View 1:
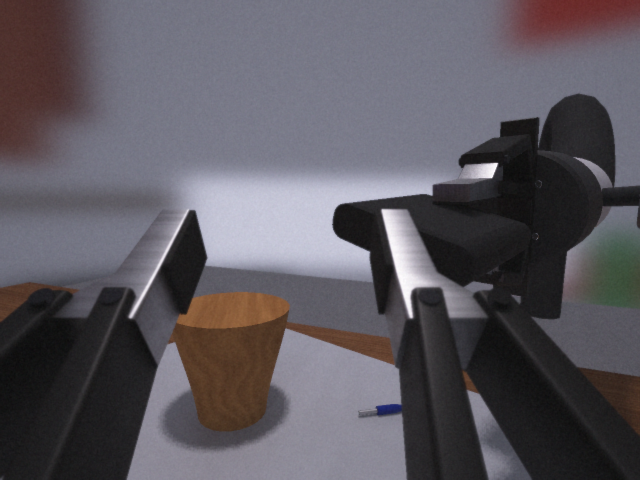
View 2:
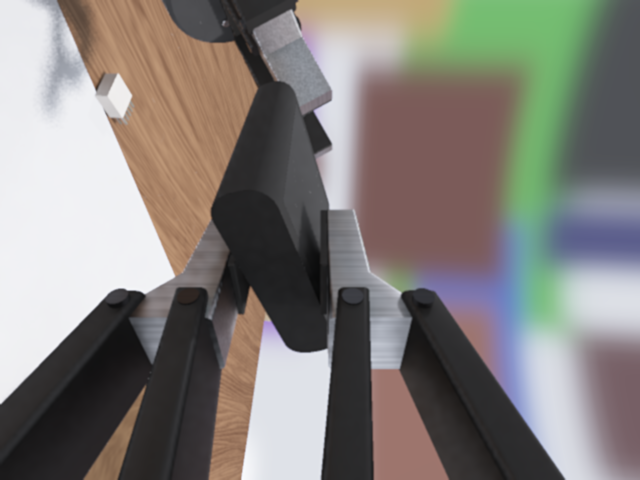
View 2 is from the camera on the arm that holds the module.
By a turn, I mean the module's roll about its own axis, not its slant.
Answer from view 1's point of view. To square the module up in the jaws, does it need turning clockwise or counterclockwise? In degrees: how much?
Counterclockwise, 15 deg
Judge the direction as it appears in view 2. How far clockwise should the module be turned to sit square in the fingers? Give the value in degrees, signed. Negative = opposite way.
15
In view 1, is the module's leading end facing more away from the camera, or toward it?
Toward
